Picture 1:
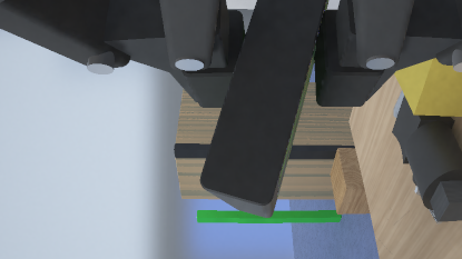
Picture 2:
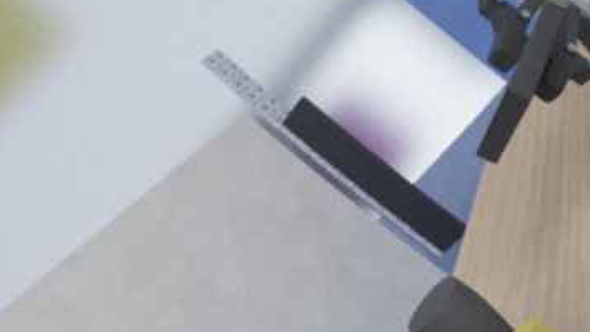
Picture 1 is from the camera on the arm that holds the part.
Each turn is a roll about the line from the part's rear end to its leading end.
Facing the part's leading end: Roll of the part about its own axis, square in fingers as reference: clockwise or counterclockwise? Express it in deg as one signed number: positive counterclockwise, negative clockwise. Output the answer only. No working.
16
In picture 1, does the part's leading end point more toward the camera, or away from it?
away
